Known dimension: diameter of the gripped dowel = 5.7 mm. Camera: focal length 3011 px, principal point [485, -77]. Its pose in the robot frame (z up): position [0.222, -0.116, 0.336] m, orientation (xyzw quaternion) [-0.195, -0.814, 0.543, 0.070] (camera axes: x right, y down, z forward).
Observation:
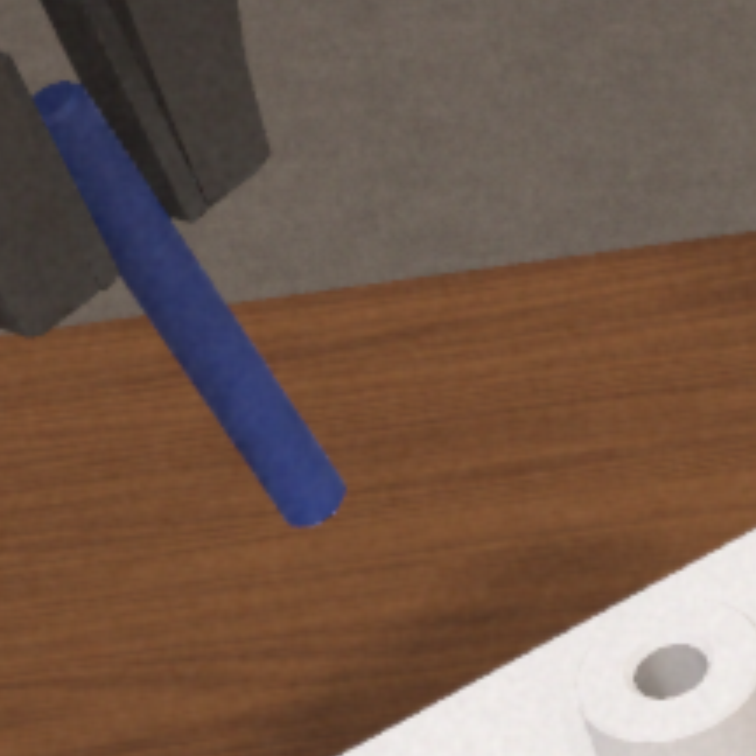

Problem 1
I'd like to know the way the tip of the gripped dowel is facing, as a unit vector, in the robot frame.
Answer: [-0.36, 0.03, -0.93]
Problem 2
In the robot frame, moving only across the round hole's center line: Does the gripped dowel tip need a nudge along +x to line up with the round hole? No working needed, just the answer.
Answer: No
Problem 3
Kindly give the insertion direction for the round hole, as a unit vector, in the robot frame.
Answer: [-0.20, 0.00, -0.98]
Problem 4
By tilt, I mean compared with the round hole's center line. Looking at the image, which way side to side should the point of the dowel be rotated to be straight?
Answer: Left
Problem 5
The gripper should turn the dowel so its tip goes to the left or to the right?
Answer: So the tip goes to the left.
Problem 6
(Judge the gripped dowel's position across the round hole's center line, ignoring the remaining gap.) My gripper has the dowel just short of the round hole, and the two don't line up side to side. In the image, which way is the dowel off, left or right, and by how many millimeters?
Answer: Left, 21.6 mm
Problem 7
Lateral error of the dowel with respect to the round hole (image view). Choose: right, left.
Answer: Left
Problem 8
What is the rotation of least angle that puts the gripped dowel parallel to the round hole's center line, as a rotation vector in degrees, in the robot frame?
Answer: [-2, -10, 0]
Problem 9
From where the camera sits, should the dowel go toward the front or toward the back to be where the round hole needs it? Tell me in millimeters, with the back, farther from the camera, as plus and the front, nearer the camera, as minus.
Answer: -21.6 mm
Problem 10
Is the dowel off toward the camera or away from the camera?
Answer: away from the camera
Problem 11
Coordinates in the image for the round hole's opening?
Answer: [668, 665]
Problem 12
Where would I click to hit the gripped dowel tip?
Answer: [317, 505]
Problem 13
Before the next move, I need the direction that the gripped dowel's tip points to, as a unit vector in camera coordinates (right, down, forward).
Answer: [0.43, 0.77, 0.46]
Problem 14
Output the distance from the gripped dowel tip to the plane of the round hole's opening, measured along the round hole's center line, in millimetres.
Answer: 10.1 mm
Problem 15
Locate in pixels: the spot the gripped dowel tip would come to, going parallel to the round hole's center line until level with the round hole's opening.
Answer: [355, 598]
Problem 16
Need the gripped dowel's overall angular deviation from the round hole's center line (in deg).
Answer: 10°
